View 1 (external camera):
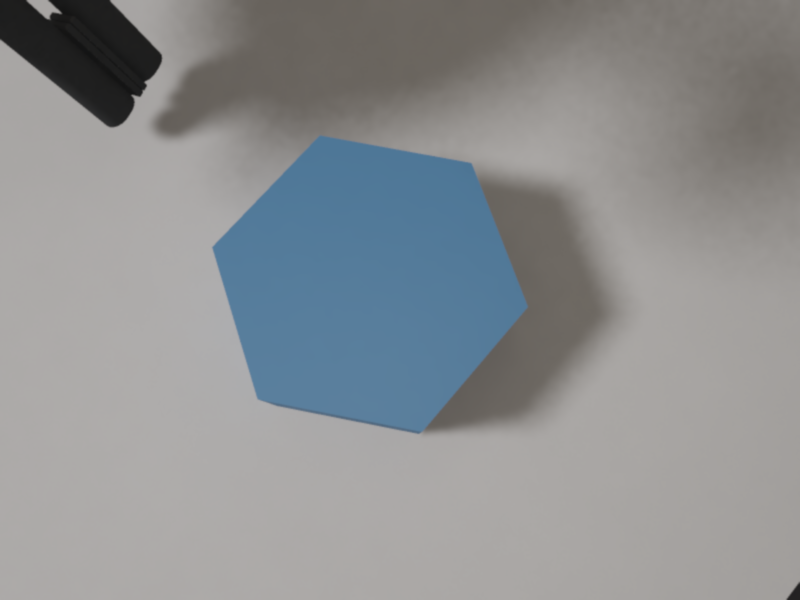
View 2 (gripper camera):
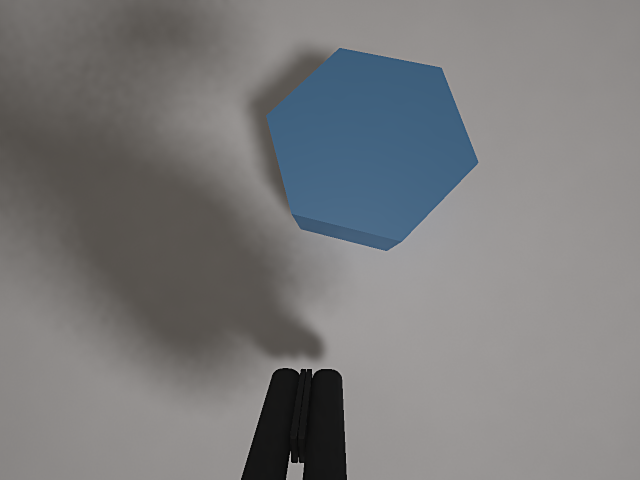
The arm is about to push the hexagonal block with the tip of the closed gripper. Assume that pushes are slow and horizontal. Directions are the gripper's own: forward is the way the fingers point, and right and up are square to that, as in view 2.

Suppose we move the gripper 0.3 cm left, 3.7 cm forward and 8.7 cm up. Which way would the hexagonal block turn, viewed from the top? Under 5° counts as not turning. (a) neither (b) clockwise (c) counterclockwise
b

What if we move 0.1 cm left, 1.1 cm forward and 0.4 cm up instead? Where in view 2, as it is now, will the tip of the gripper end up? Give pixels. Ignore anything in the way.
(305, 351)
